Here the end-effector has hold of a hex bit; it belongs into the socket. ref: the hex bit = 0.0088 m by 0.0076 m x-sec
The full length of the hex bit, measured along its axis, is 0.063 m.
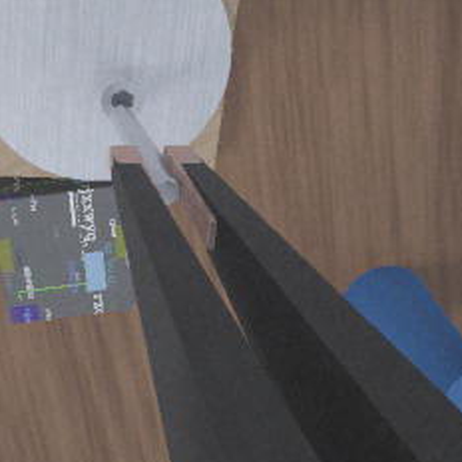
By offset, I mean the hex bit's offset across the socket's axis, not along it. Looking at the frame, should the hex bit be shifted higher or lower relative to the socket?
Higher
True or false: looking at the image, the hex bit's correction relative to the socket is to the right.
True
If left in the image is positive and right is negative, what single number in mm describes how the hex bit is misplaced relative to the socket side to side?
+2 mm
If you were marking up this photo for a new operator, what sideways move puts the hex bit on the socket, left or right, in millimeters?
Right, 2 mm
